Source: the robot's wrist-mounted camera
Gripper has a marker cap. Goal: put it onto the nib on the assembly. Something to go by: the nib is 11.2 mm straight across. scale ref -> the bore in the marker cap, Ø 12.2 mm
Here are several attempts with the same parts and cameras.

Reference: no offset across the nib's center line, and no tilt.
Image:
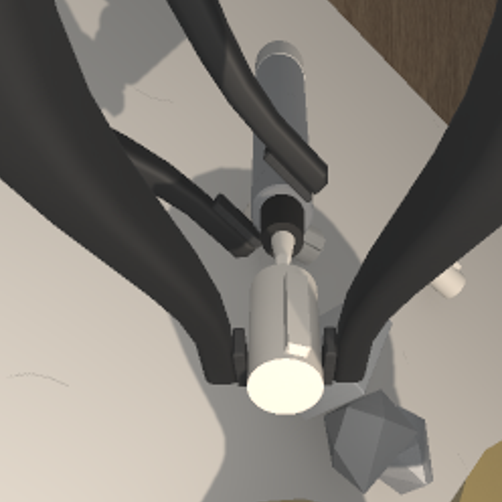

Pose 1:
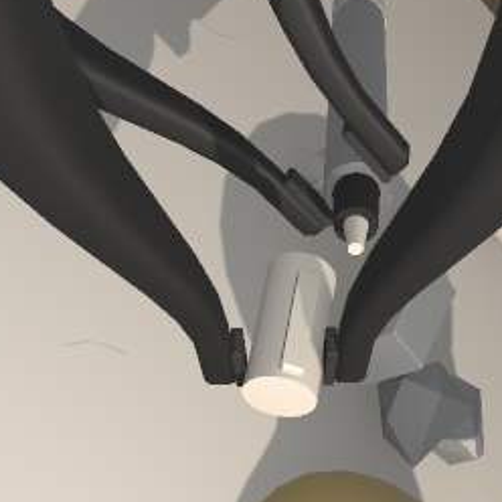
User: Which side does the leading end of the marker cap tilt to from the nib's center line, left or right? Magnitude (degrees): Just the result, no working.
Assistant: right, 5.4°

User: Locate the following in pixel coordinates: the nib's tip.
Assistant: [355, 248]

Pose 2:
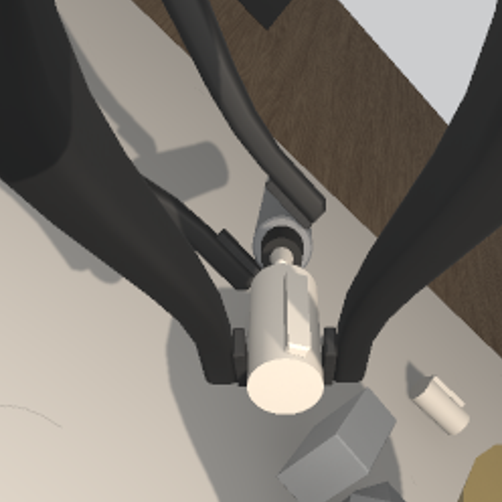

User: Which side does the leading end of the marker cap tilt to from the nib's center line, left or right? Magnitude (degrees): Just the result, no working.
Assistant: left, 1.0°

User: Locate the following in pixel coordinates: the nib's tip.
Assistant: [281, 267]

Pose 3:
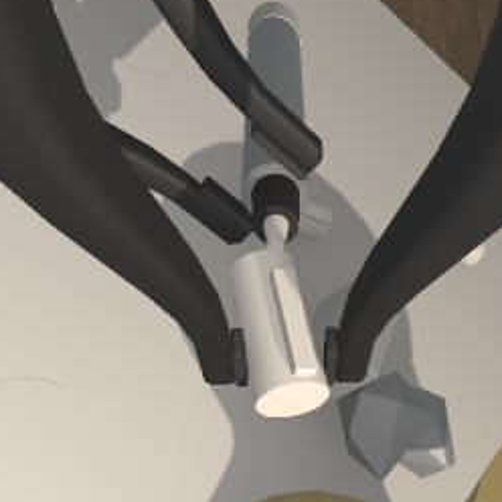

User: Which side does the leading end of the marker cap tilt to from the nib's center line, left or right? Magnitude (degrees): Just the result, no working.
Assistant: left, 11.0°

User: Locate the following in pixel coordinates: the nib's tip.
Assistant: [276, 247]

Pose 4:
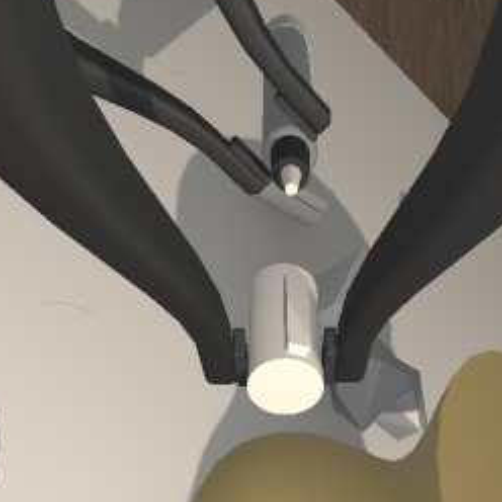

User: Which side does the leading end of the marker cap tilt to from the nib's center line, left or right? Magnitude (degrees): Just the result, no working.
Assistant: right, 0.1°

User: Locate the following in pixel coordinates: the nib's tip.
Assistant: [291, 189]

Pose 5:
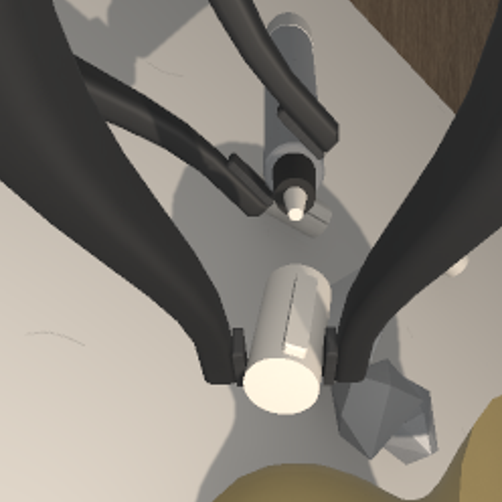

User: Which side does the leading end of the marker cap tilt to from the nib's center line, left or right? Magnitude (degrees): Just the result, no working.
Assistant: right, 7.5°

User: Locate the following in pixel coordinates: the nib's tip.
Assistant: [295, 214]

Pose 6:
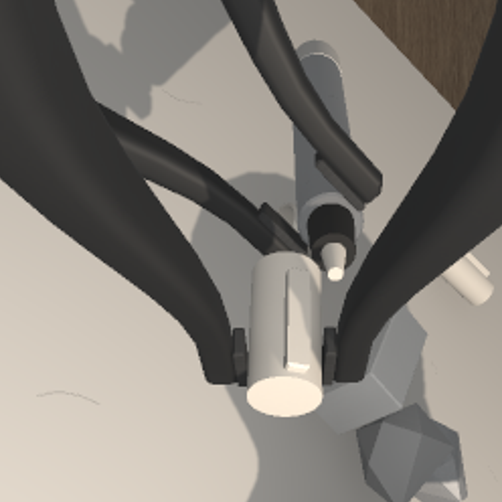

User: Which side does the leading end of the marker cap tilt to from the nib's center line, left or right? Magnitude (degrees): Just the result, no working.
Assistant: right, 2.6°

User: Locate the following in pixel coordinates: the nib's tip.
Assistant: [335, 274]

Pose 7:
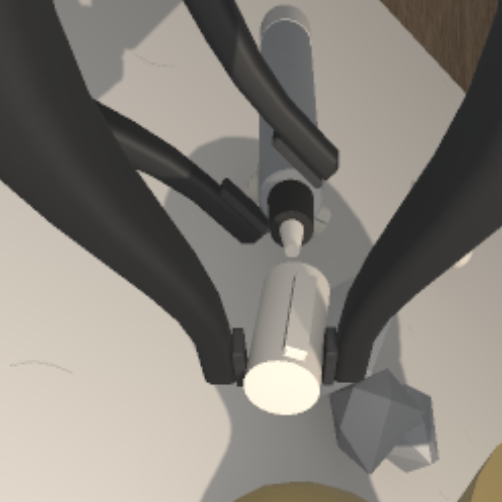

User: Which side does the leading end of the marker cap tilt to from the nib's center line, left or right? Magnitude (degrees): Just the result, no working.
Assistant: right, 6.6°

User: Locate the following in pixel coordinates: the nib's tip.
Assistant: [292, 251]
